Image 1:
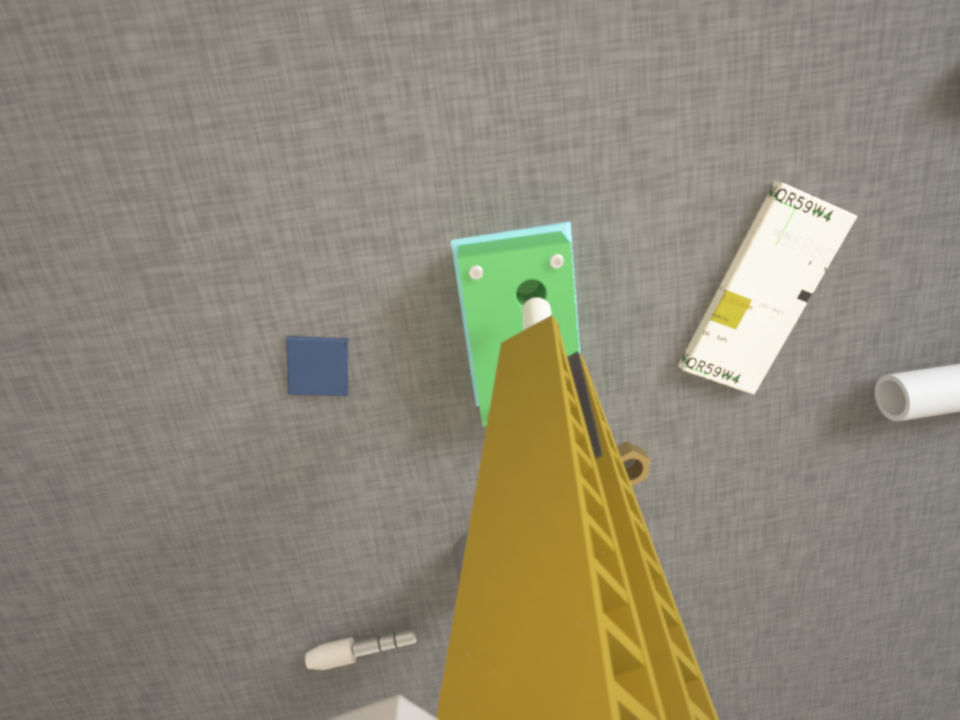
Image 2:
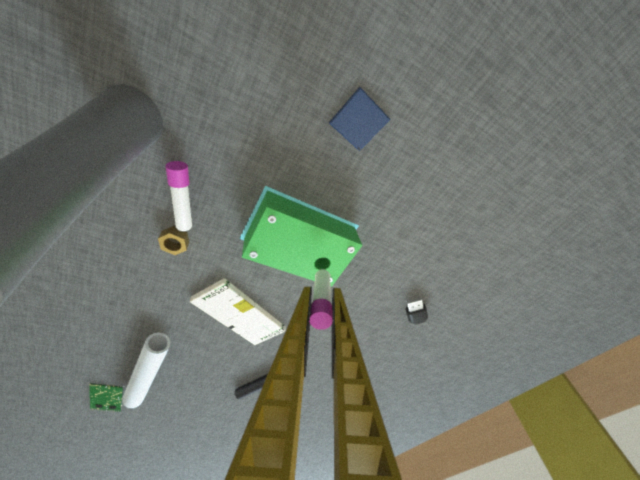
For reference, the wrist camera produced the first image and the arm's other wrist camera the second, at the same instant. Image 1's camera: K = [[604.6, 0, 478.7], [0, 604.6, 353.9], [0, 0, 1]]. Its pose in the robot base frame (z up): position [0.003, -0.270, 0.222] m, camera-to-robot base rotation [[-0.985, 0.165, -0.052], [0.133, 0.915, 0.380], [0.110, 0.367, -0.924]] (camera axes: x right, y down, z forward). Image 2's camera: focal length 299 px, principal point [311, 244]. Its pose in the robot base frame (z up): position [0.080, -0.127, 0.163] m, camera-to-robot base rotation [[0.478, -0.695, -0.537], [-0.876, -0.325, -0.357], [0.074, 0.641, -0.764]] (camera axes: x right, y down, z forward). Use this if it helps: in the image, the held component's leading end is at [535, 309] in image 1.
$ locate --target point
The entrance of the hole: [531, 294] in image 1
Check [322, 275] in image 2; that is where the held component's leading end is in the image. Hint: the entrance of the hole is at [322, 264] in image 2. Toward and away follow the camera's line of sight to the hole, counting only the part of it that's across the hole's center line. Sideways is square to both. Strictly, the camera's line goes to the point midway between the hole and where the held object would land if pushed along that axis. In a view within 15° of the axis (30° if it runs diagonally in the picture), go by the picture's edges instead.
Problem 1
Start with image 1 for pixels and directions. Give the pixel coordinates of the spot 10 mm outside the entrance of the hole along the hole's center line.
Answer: [534, 303]
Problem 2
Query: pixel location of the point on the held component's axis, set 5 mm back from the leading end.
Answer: [536, 317]
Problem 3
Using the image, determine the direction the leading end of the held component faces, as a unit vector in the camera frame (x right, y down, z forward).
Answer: [0.00, -0.58, 0.81]
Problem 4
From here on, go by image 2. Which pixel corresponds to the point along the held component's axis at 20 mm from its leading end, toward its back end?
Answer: [322, 294]
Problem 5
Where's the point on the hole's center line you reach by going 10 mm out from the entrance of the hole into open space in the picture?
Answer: [324, 274]
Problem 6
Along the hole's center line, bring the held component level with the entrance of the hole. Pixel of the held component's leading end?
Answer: [320, 263]
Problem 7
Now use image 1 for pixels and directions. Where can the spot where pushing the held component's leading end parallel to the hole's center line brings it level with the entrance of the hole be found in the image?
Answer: [531, 298]
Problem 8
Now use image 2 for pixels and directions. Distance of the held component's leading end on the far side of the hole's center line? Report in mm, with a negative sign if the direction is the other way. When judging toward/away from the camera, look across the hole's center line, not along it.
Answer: -1
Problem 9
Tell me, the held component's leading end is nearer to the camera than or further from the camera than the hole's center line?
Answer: nearer
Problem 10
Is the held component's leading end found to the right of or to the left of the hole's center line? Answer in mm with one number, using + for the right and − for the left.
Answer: -1
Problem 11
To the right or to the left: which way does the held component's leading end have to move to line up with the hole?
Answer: right
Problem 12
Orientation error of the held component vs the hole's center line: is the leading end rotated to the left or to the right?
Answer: right
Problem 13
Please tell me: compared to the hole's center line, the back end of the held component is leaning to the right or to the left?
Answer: left
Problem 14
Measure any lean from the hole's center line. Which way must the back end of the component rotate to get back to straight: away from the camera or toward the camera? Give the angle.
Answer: Away from the camera, 11.0°
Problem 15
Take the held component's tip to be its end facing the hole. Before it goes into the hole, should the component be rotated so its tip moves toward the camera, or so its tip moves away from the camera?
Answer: It should be rotated so its tip moves toward the camera.
